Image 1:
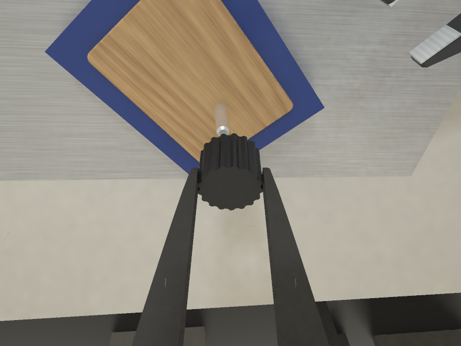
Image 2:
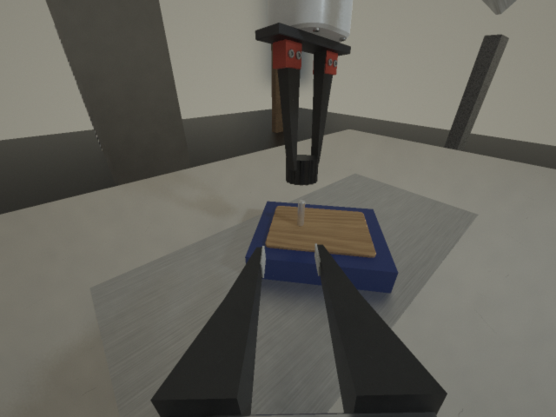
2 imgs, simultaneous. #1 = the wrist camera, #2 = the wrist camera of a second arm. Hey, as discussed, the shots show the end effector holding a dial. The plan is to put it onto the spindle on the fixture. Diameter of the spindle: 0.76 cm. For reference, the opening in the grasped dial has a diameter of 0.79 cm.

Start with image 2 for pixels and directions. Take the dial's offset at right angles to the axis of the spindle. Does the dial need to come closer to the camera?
No.
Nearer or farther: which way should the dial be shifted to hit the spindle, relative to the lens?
Farther
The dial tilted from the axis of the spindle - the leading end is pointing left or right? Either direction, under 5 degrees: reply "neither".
neither
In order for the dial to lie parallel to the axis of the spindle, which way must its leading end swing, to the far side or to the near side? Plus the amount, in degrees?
far side, 7.3 degrees
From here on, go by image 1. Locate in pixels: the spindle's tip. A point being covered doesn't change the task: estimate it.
[223, 133]
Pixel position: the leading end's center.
[230, 156]
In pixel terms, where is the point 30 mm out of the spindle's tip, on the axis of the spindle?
[226, 164]
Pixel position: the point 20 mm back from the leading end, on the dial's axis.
[230, 184]
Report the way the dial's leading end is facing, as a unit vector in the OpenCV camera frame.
[0.00, -0.71, 0.70]
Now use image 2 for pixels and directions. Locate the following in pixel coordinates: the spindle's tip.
[301, 200]
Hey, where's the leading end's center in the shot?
[301, 180]
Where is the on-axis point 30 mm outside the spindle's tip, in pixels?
[303, 174]
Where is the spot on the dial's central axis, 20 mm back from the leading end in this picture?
[302, 160]
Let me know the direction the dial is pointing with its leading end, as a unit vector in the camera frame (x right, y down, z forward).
[0.00, 0.92, 0.39]
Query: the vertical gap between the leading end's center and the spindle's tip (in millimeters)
23.5 mm
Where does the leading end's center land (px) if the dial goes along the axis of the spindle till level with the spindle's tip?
[300, 201]
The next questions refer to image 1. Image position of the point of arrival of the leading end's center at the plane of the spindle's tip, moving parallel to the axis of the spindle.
[226, 133]
